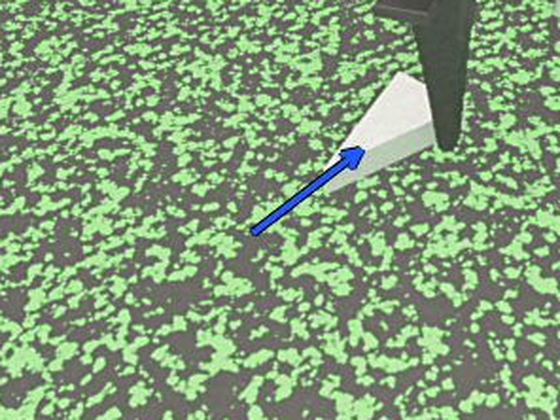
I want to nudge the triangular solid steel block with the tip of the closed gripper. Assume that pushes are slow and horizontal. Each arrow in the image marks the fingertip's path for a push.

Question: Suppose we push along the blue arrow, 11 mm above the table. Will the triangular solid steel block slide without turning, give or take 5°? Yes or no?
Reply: Yes
